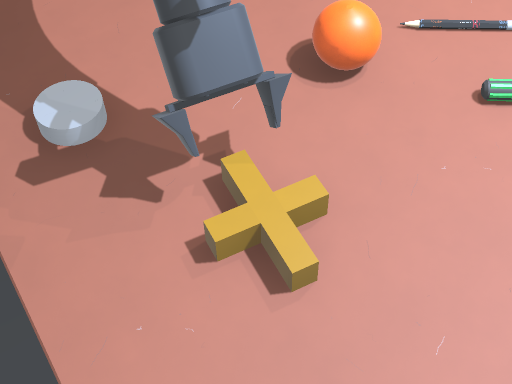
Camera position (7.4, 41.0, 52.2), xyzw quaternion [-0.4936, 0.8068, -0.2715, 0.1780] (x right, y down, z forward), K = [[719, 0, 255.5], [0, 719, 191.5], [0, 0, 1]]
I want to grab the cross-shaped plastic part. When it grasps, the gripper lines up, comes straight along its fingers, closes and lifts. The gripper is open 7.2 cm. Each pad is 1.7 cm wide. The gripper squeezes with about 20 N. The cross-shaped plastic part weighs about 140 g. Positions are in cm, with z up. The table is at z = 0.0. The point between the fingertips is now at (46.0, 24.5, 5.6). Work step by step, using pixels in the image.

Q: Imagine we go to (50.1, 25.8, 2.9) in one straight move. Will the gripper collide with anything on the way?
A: Path of the gripper's tip: (235, 141) to (204, 136)
Height above the table: 5.6 cm to 2.9 cm
Nothing is in the way.
Answer: No
